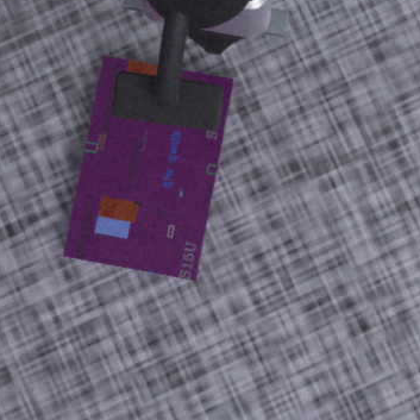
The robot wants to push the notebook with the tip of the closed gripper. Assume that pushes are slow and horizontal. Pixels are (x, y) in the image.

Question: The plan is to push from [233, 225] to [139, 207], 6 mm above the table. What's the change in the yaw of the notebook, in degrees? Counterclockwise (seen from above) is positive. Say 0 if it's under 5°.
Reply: -26
